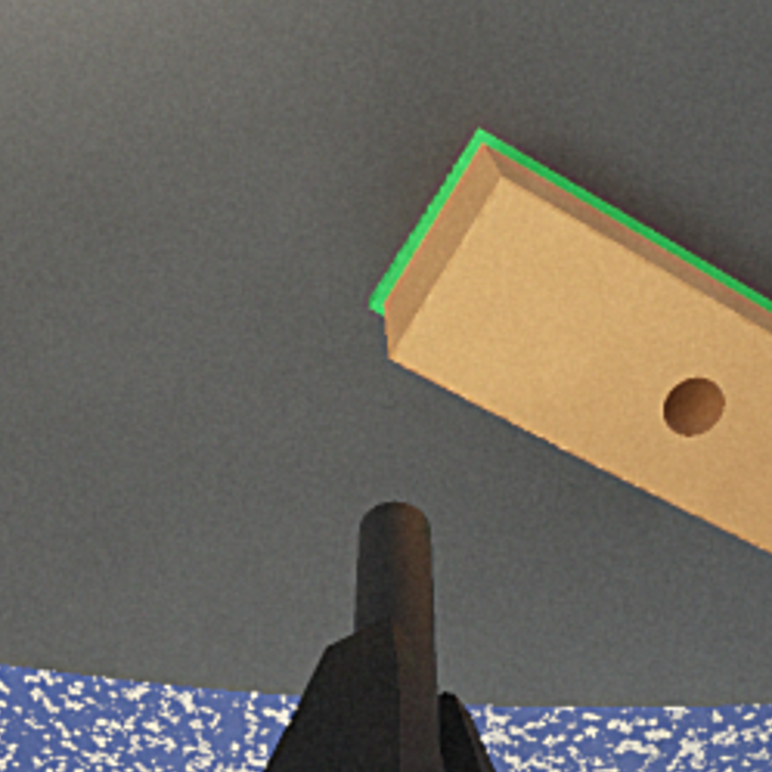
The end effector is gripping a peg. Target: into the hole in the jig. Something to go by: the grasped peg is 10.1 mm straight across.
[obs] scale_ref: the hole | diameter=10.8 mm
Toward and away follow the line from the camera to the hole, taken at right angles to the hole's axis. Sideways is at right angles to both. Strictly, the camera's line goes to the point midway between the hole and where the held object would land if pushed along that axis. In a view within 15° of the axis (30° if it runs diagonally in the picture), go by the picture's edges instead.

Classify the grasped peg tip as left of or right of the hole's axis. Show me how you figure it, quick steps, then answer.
Tip at (395, 532), hole at (694, 407)
Gap along the axis ≈ 27.6 mm
Pushed straight in, it lands at (387, 446)
Its miss has a component of 302.4 px left
Scale that way ≈ 6.17 px/mm
Offset = 302.4 / 6.17 = 49.0 mm
=> Left
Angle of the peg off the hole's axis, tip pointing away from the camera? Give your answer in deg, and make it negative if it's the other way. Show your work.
If it were straight, the peg would be seen about 30° from end-on
It's seen about 32° from end-on
Its rear end leans 32 - 30 = 2° away from the camera, so its tip points towards the camera
=> -2
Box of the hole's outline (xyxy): [662, 377, 724, 436]
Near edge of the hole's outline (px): (685, 379)
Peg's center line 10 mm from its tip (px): (394, 571)
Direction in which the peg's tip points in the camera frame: [0.00, -0.27, 0.96]
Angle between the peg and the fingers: 0°
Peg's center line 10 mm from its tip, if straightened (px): (398, 569)
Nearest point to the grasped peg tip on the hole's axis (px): (745, 483)
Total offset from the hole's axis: 50.8 mm
